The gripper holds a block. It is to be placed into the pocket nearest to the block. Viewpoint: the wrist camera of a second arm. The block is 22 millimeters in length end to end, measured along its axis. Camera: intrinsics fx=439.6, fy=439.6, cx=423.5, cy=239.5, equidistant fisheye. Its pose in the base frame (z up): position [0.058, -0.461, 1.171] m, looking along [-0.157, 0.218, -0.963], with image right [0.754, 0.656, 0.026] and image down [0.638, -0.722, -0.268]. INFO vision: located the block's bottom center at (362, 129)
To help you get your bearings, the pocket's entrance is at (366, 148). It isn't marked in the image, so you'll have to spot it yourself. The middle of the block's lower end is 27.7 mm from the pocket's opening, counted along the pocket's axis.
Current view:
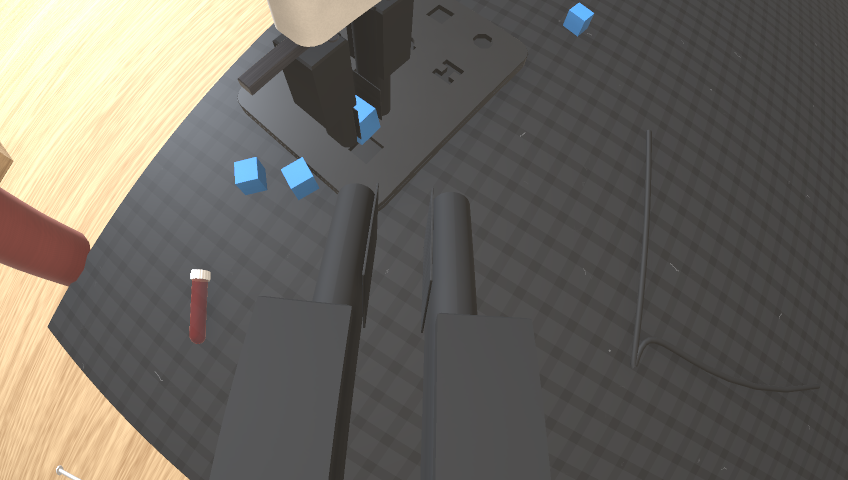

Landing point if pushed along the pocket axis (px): (365, 148)
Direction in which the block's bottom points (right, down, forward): [0.06, 0.30, 0.95]
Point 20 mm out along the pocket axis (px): (363, 134)
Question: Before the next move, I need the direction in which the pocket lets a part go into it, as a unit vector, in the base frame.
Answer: [0.00, 0.00, -1.00]
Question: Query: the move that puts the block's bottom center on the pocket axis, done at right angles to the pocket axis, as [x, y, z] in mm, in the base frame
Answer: [0.1, 0.1, 0.0]
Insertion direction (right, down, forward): [-0.03, 0.27, 0.96]
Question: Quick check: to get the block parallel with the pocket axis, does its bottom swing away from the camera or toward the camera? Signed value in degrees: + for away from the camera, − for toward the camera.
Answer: +3
